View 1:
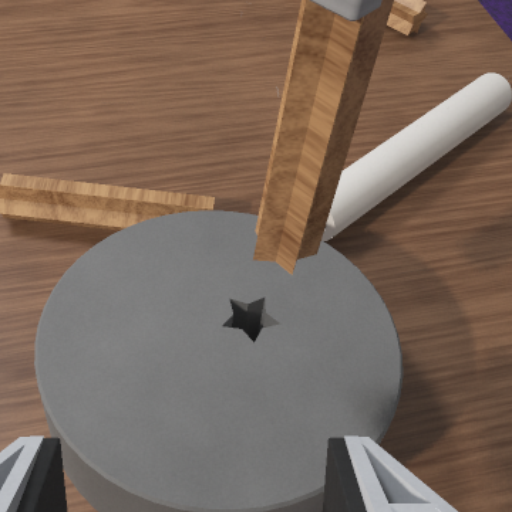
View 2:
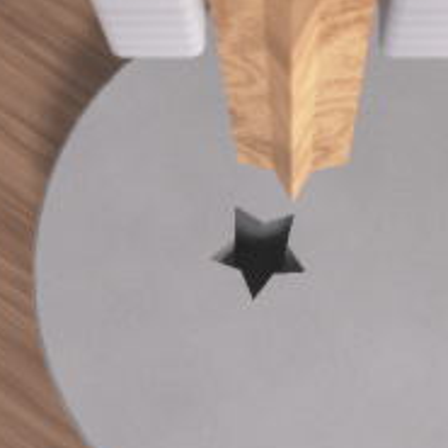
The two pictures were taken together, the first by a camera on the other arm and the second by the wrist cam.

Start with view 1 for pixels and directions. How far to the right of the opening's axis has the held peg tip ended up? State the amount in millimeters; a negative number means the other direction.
5.2

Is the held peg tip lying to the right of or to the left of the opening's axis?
right

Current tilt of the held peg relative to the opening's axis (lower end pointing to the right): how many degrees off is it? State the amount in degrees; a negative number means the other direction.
-2

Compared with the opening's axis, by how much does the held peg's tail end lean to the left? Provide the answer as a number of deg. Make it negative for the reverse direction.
-2

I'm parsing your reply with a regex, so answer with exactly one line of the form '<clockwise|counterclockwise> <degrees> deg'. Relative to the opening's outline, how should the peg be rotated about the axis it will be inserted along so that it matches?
clockwise 7 deg

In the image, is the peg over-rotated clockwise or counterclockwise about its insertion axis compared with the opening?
counterclockwise

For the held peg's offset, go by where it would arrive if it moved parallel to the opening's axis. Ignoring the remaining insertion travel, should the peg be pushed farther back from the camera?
Yes.

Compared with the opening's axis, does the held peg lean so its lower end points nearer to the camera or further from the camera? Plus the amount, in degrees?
nearer, 3°
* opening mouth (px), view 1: (250, 317)
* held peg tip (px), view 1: (282, 249)
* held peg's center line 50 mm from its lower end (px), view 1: (326, 68)
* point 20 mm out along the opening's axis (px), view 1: (257, 273)
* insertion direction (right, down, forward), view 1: [-0.06, 0.58, 0.81]
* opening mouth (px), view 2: (259, 249)
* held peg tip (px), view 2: (292, 145)
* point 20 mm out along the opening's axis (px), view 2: (263, 226)
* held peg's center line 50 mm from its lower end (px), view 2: (292, 15)
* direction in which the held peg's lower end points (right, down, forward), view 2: [0.00, 0.29, 0.96]
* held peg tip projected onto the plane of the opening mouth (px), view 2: (280, 205)
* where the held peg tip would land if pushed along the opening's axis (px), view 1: (264, 340)
